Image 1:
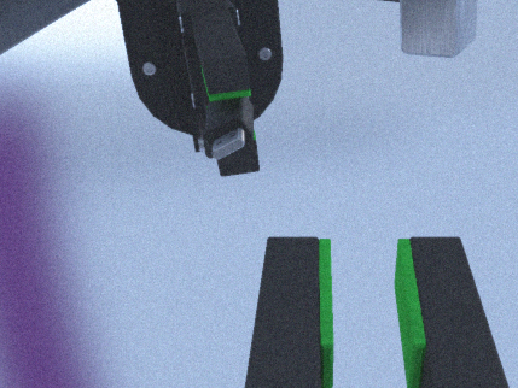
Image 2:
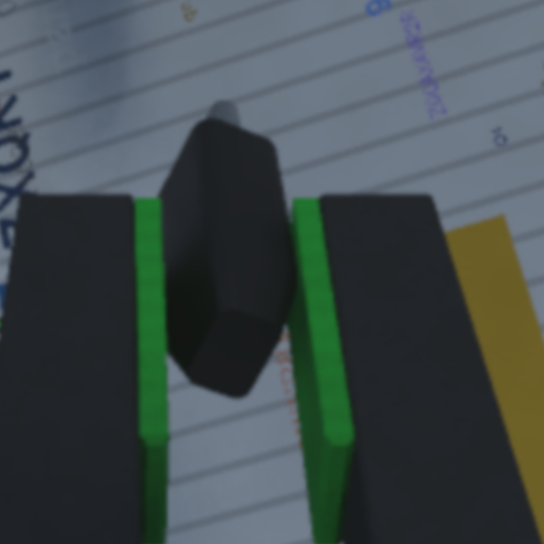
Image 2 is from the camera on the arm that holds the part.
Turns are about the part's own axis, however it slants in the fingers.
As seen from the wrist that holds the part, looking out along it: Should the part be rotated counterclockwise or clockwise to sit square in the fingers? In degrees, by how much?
23 degrees counterclockwise

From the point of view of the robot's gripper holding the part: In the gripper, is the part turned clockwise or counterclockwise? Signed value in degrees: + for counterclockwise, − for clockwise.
-23

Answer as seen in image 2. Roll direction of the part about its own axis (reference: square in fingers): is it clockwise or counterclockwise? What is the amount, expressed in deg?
23 degrees clockwise

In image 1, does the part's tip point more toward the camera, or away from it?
Toward

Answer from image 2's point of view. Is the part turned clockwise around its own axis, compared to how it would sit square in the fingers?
Yes
